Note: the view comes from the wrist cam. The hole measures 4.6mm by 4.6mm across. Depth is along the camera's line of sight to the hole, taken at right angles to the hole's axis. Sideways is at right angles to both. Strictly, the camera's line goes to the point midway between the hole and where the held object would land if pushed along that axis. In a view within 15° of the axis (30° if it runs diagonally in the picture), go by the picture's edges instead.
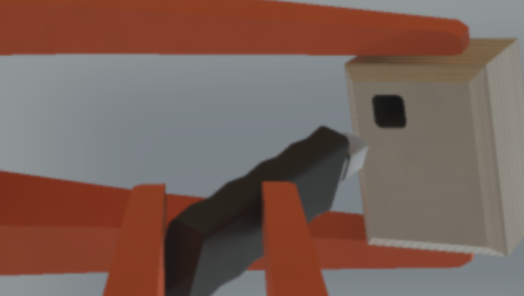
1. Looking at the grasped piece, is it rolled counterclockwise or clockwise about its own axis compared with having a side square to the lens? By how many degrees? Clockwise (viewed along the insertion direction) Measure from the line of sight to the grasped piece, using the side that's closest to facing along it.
35 degrees counterclockwise
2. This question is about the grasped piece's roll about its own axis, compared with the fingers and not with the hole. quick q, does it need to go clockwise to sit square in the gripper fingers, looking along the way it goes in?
no
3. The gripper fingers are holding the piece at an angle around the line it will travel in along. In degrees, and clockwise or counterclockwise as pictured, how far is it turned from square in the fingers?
16 degrees, clockwise
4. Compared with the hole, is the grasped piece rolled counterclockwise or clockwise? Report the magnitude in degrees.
23 degrees clockwise
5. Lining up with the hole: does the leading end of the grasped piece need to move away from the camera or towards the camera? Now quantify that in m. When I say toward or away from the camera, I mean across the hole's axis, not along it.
0.0010 m towards
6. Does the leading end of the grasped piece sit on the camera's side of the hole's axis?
No
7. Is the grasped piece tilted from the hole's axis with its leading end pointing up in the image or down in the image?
Down
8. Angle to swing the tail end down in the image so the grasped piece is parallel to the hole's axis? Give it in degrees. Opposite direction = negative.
2
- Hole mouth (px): [389, 111]
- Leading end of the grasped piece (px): [352, 149]
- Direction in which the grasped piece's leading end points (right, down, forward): [0.50, -0.15, 0.85]
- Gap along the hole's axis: 0.0121 m
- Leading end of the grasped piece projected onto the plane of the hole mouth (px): [389, 121]
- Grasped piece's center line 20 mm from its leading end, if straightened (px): [280, 205]
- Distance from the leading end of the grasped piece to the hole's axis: 0.0014 m
